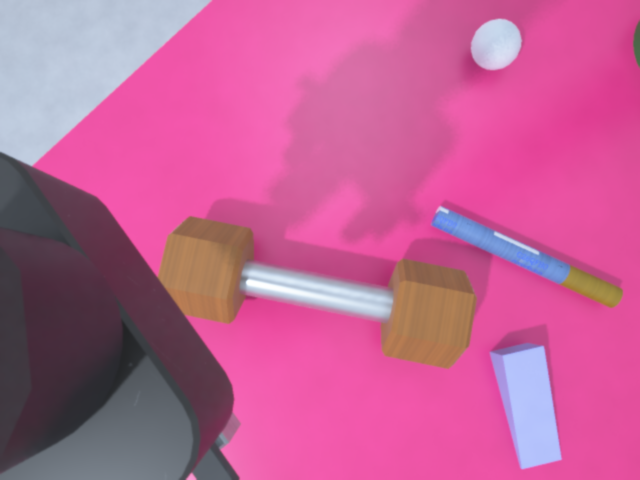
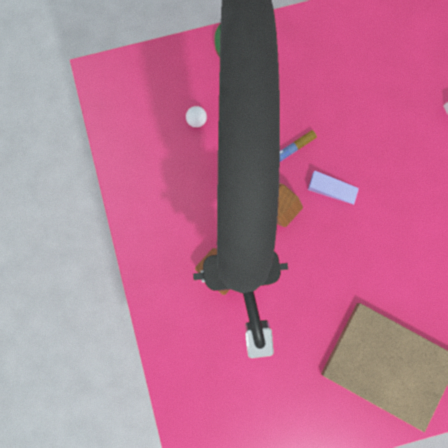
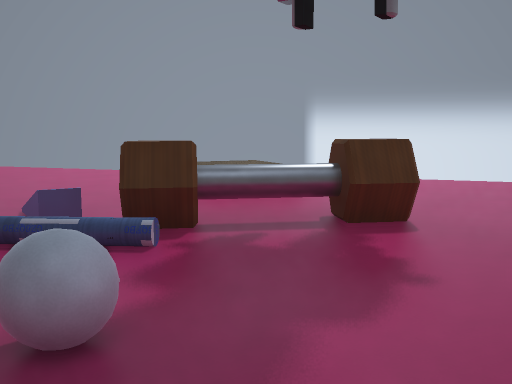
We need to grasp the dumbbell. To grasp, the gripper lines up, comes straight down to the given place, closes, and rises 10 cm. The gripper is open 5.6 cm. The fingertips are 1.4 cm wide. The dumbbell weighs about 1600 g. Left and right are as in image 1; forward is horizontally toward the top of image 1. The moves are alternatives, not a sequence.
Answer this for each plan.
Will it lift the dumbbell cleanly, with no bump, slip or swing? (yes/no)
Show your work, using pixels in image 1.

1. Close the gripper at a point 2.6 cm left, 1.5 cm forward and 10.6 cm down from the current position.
Open fingertips: (152, 257) and (201, 325)
Their height above the table: 3.8 cm
Way in: clear.
The fingers overlap it by 1.9 cm from their tips.
They meet a corner or a slope.
That's too steep for friction to hold.
Answer: no

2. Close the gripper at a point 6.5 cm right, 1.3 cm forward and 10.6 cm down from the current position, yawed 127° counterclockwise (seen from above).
Open fingertips: (303, 335) and (327, 253)
Their height above the table: 3.8 cm
Way in: clear.
The fingers overlap it by 0.2 cm from their tips.
They meet a corner or a slope.
That's too steep for friction to hold.
Answer: no
